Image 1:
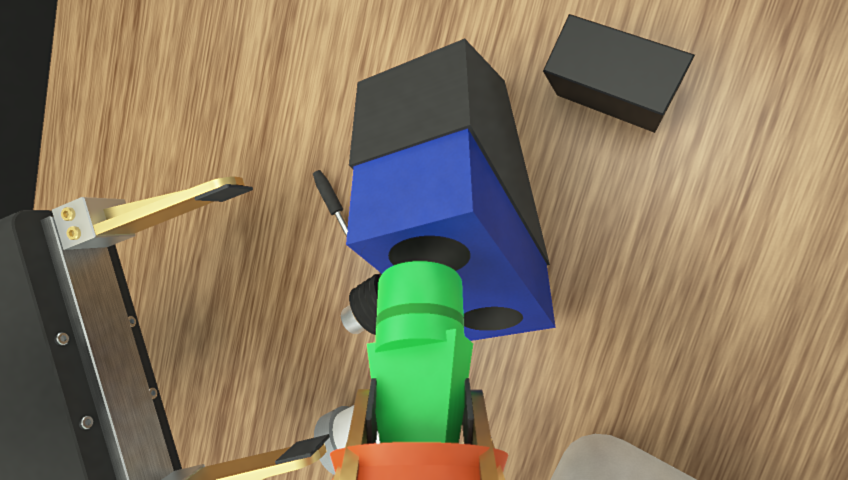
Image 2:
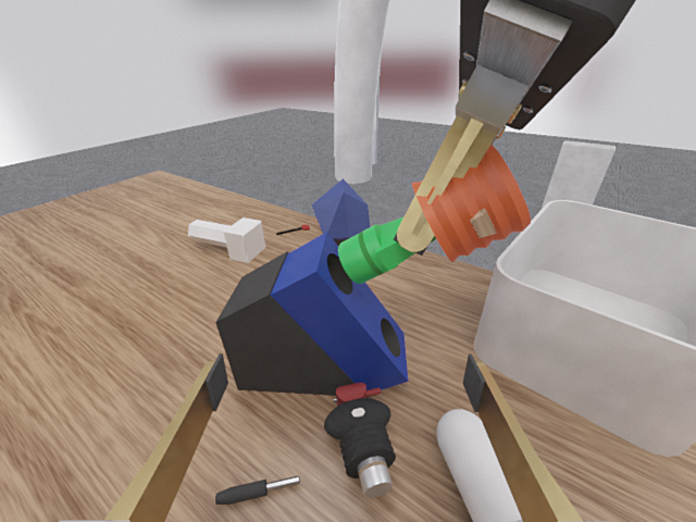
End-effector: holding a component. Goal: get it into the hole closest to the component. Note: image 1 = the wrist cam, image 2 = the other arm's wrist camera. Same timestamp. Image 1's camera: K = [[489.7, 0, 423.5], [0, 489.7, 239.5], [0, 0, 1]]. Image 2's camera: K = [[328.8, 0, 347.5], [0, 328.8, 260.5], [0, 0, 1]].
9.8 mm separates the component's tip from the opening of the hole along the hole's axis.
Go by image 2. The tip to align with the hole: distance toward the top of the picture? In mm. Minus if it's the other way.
-2.5

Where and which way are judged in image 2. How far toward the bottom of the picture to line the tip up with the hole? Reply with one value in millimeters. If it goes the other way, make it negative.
2.5

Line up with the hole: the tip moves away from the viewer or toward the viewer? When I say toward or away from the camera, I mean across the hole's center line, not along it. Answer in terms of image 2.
Away

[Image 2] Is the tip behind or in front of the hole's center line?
In front

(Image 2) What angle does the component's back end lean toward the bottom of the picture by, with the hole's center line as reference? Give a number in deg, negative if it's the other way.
0
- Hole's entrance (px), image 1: (429, 257)
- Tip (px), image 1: (420, 280)
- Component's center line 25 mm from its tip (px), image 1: (419, 358)
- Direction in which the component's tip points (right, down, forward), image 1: [0.00, -0.86, 0.51]
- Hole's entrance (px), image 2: (340, 273)
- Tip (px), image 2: (350, 263)
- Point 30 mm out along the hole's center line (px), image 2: (384, 251)
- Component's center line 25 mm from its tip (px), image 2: (388, 244)
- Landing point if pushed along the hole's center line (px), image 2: (336, 270)
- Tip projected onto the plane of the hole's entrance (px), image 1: (420, 253)
